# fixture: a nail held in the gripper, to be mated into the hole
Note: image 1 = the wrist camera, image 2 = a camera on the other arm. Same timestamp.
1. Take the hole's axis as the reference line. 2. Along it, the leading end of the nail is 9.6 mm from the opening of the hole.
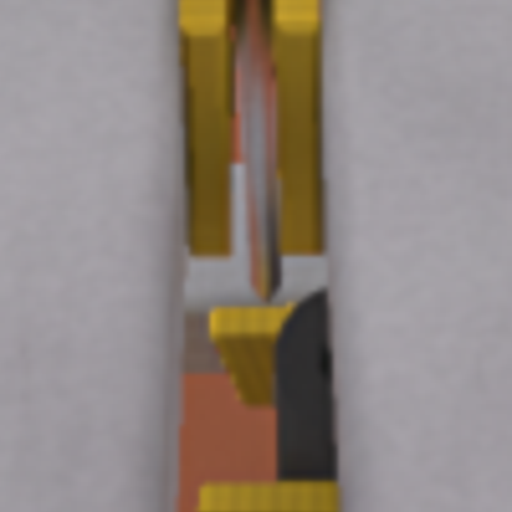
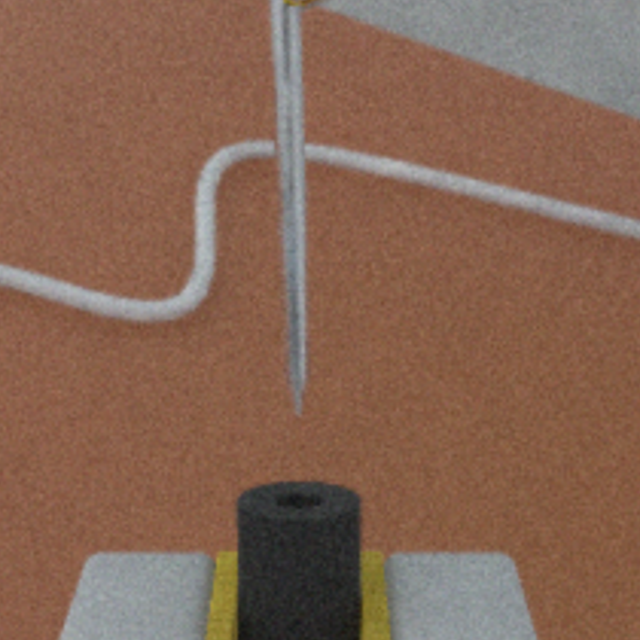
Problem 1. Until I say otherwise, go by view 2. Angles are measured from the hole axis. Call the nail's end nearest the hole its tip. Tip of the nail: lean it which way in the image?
Left

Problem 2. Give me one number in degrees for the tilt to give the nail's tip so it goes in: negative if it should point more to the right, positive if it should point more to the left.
+2°

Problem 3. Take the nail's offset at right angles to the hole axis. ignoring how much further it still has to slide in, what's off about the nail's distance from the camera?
it's too close

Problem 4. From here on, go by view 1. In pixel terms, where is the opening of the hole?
[349, 358]

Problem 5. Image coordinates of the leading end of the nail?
[267, 301]

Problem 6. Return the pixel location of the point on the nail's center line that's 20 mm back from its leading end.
[260, 161]

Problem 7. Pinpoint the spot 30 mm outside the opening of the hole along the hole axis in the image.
[356, 169]

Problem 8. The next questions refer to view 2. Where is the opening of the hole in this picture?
[299, 499]

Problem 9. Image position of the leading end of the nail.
[298, 415]

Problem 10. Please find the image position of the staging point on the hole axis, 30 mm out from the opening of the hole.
[298, 172]

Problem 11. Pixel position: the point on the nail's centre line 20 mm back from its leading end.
[290, 181]

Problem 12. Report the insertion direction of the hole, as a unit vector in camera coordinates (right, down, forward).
[0.00, 0.98, 0.19]

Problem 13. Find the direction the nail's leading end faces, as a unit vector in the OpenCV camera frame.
[0.03, 0.98, 0.20]

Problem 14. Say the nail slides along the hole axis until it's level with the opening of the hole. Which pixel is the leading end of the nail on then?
[299, 521]

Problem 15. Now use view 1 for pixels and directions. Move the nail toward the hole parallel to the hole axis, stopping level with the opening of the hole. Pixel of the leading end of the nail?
[268, 356]
